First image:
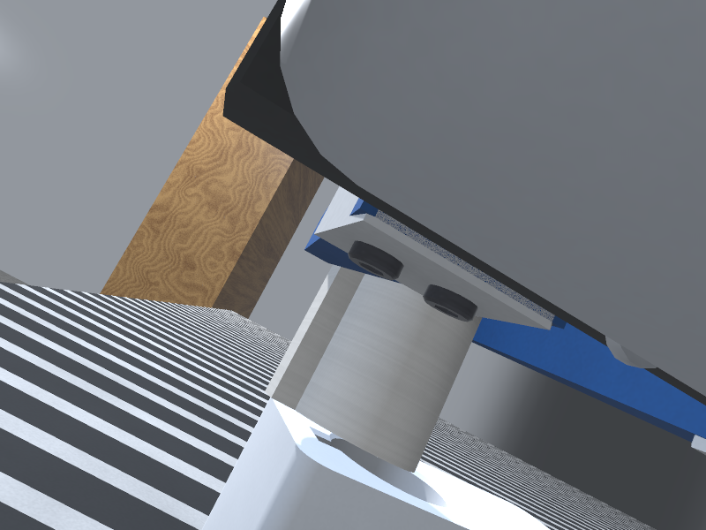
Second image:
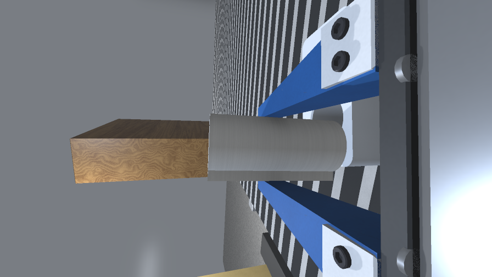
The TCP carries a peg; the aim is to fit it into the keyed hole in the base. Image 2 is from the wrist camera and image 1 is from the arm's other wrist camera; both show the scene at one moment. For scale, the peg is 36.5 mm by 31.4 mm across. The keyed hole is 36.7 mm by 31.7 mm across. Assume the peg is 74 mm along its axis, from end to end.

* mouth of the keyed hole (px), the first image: (389, 467)
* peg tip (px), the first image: (349, 436)
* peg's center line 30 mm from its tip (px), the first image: (407, 315)
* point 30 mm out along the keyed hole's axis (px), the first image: (441, 357)
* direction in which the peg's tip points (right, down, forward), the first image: [-0.45, 0.86, -0.24]
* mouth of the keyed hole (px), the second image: (324, 119)
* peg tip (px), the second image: (329, 146)
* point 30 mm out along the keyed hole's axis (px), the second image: (284, 118)
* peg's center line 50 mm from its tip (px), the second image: (251, 143)
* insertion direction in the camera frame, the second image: [0.96, 0.00, 0.28]
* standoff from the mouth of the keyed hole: 4.6 mm
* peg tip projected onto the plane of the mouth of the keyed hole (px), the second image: (335, 145)
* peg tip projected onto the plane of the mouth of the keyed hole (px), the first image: (339, 455)
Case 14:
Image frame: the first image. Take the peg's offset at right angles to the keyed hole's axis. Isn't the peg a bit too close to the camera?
Yes
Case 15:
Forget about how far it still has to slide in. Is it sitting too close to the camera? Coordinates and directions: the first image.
Yes
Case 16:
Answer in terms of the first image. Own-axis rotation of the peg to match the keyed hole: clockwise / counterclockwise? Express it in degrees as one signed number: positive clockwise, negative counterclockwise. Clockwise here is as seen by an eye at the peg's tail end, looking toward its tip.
-1
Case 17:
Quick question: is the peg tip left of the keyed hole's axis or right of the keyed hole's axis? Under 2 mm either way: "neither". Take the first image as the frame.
left
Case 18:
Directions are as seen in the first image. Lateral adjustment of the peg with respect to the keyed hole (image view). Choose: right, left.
Right
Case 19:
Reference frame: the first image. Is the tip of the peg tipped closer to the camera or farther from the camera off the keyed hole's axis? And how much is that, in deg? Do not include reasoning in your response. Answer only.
closer, 6°
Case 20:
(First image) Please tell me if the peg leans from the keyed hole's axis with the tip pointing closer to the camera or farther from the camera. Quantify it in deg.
closer, 6°
